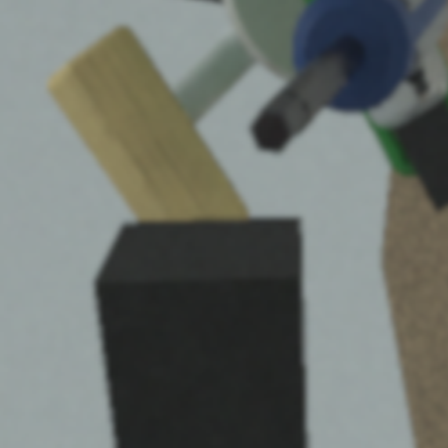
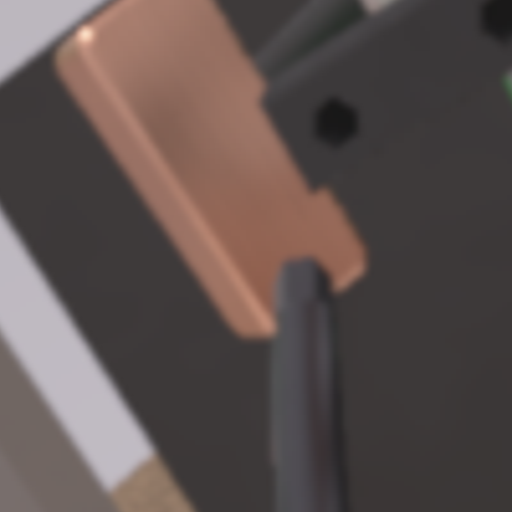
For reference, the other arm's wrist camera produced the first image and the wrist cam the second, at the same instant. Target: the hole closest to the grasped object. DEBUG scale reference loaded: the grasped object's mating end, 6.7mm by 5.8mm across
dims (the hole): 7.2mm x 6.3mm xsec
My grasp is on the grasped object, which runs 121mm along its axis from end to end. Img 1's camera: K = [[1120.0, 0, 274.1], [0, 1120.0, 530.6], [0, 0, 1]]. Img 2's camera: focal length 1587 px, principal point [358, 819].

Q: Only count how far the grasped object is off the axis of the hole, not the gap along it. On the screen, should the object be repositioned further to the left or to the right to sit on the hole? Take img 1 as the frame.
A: It should be repositioned further to the left.
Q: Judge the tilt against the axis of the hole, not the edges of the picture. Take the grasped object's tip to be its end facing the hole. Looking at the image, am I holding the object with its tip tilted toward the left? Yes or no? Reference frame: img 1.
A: Yes
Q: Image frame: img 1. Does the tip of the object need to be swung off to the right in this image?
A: Yes.
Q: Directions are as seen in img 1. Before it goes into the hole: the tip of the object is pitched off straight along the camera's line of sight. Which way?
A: Away from the lens
